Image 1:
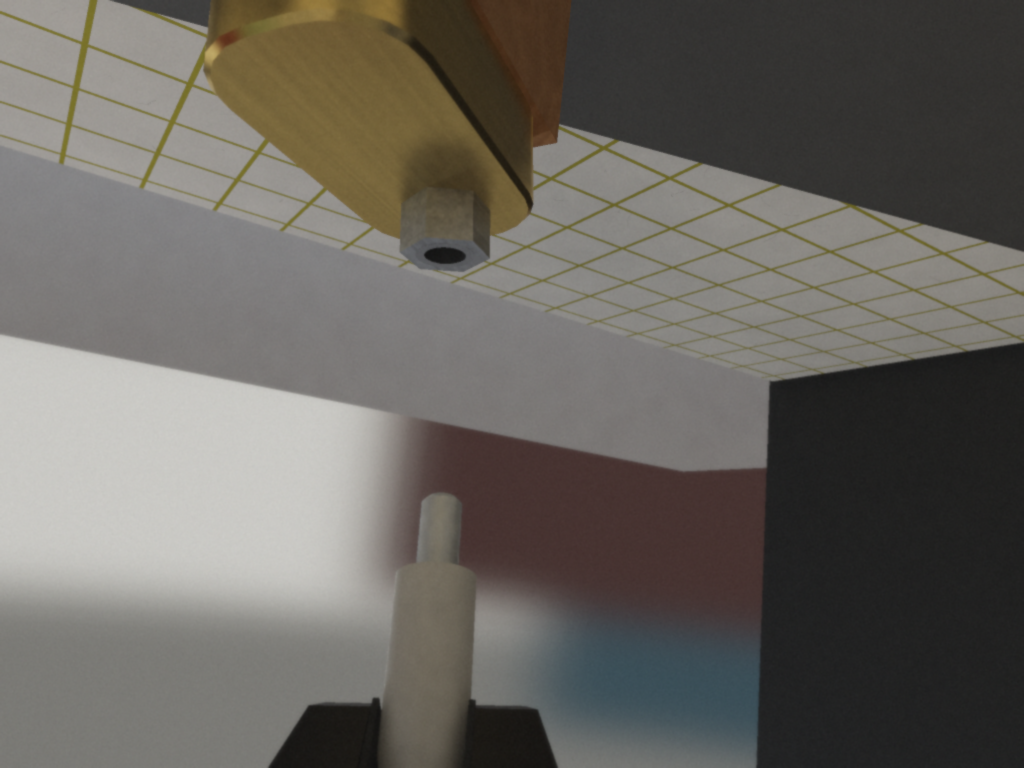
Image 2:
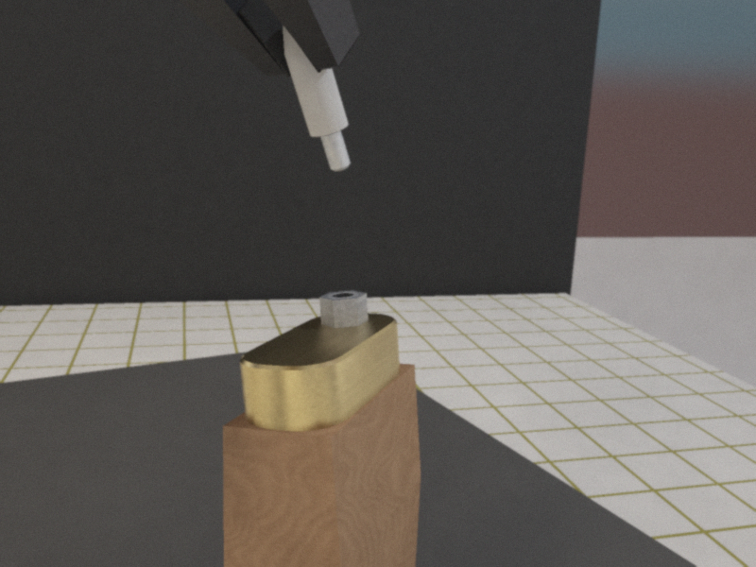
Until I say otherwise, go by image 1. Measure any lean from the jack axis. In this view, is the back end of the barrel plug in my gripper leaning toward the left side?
Yes

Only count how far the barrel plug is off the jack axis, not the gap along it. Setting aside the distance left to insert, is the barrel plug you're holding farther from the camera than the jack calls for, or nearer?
Farther

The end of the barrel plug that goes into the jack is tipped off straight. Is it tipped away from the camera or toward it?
away

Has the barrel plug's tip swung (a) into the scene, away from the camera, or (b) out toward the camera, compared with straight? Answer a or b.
a
